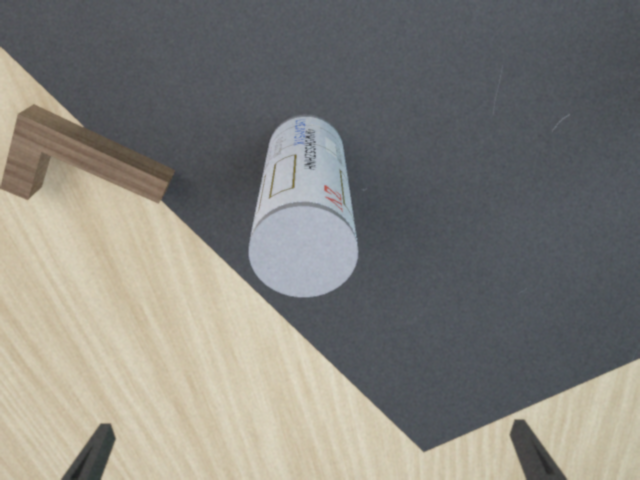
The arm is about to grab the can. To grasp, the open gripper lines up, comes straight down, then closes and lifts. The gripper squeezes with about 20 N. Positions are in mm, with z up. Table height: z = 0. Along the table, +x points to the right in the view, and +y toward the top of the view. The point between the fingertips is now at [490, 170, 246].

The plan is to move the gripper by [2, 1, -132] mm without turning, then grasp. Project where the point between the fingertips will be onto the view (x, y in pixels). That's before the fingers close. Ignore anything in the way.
[317, 200]

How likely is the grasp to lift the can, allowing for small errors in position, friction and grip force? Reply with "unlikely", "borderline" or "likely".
unlikely

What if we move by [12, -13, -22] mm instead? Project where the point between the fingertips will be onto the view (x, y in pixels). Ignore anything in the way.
[351, 396]

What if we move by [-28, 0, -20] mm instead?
[221, 373]

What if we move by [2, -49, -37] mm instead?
[320, 426]

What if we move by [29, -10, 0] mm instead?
[415, 451]

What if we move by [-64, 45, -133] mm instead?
[169, 113]

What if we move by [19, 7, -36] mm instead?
[370, 321]

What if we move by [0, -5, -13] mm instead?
[313, 403]

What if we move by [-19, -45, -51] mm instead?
[268, 392]
